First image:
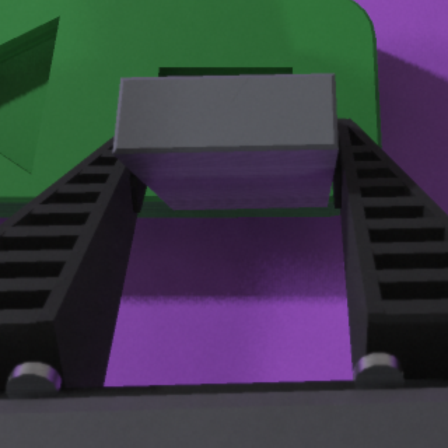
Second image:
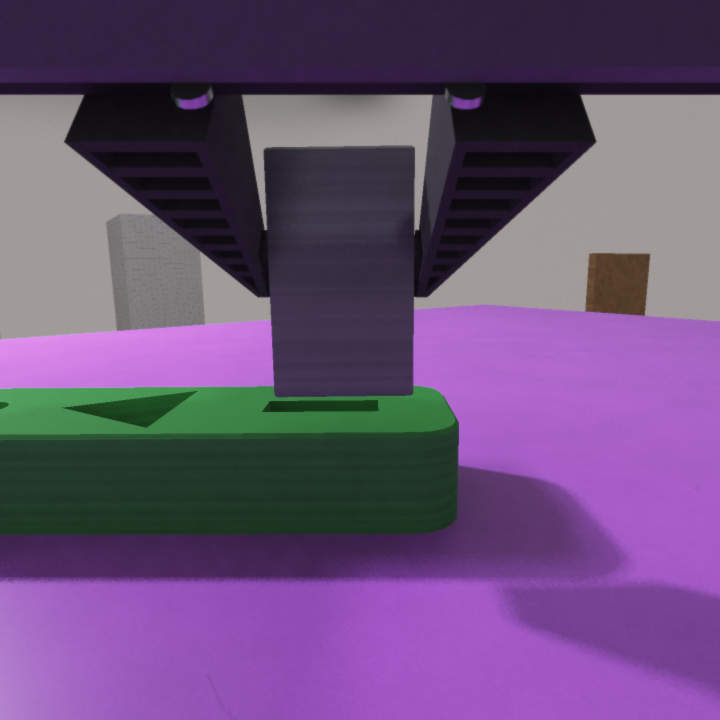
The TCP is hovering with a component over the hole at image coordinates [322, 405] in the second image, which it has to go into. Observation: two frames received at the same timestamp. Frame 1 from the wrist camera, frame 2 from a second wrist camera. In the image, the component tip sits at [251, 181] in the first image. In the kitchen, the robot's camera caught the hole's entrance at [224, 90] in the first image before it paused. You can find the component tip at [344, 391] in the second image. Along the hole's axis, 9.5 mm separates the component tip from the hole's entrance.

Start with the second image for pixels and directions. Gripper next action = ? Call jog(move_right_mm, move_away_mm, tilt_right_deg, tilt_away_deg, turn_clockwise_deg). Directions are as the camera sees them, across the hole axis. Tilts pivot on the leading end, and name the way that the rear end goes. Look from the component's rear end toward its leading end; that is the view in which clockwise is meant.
jog(-5.7, 22.2, 0, 0, 1)
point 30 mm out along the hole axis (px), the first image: [209, 44]
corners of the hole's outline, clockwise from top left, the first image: [159, 67], [292, 67], [292, 115], [154, 115]
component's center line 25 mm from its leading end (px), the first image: [241, 154]
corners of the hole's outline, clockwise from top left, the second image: [269, 400], [378, 400], [378, 411], [261, 412]
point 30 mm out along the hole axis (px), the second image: [319, 296]
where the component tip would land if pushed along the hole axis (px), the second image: [345, 430]
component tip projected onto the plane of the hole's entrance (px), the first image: [254, 189]
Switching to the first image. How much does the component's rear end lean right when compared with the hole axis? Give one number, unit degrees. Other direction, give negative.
0
